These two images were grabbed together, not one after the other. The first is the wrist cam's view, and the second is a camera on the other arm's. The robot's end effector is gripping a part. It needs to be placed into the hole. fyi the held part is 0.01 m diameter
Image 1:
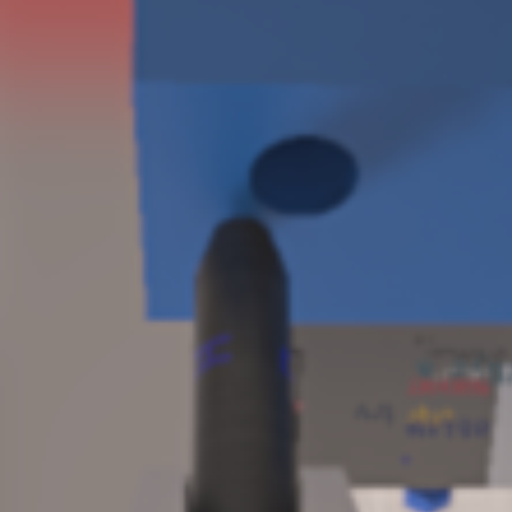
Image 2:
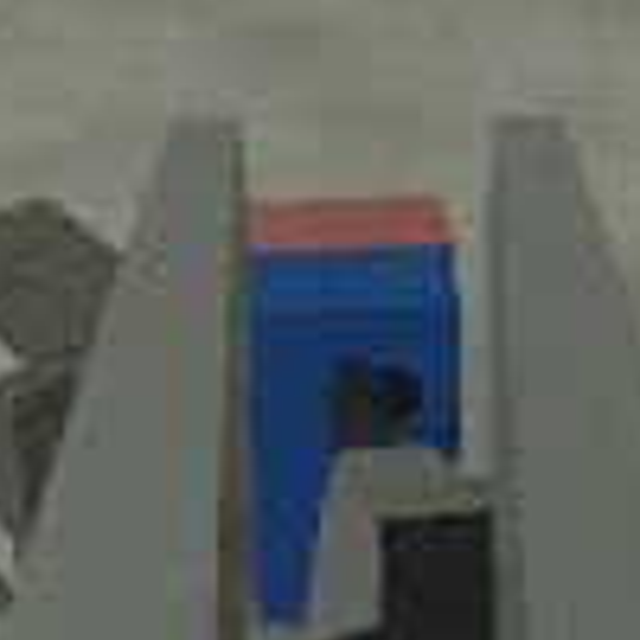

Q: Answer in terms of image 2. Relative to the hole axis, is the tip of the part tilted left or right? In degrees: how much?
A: Left, 1°
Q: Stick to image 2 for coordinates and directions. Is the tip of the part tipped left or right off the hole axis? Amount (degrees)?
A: Left, 1°
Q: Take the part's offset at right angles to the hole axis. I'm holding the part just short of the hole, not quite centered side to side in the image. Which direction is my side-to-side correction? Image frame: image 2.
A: Rightward.
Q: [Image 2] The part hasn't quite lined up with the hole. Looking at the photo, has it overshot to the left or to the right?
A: It has overshot to the left.
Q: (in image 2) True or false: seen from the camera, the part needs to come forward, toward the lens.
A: False
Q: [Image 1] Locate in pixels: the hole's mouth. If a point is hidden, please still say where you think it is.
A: [303, 177]
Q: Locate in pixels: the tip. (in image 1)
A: [241, 238]
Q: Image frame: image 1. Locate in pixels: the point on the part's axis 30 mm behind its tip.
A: [243, 478]
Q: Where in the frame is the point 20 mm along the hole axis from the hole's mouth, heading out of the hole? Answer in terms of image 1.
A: [311, 333]
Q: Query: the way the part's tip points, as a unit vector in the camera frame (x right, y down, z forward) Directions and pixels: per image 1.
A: [-0.02, -0.86, 0.50]
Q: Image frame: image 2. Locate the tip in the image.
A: [352, 374]
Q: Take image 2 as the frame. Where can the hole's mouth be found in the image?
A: [388, 396]
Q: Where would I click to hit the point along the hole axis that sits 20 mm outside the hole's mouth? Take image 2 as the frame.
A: [400, 465]
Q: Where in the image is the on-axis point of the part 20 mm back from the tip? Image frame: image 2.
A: [364, 443]
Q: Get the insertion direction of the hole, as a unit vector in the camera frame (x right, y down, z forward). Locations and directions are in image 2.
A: [-0.11, -0.48, 0.87]
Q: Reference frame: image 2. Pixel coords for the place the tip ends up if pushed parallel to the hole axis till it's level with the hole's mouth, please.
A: [350, 365]
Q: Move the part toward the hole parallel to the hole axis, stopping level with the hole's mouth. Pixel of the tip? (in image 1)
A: [241, 219]
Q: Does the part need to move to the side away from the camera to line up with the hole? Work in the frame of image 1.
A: No
